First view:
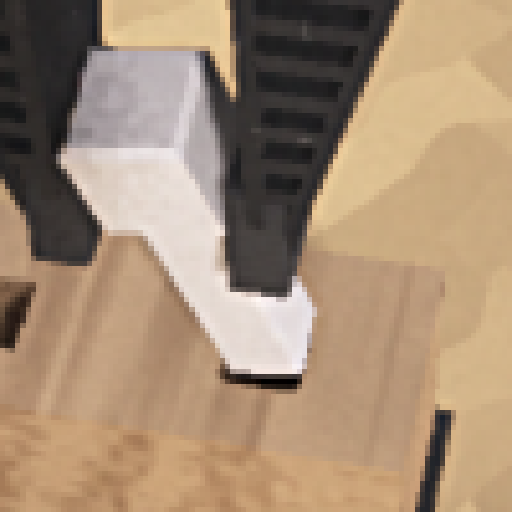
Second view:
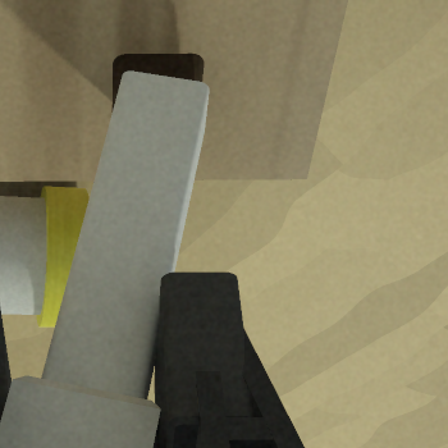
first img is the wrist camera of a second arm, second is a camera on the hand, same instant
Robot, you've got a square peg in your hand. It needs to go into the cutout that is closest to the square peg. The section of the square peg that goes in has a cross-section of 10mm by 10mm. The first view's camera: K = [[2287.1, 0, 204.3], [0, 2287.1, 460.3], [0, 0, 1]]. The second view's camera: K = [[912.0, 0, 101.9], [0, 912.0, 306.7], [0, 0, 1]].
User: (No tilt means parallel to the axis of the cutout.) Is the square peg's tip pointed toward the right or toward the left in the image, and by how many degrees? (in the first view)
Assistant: Toward the right, 15°
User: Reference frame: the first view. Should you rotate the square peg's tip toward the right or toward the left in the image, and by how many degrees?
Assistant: Toward the left, 15°
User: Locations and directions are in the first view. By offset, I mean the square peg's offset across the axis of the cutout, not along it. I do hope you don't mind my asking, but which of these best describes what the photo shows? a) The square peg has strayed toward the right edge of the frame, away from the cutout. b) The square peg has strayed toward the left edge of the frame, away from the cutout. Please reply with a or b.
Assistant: a
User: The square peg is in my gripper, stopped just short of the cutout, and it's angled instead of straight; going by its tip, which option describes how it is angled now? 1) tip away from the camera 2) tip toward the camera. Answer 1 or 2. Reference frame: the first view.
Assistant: 1
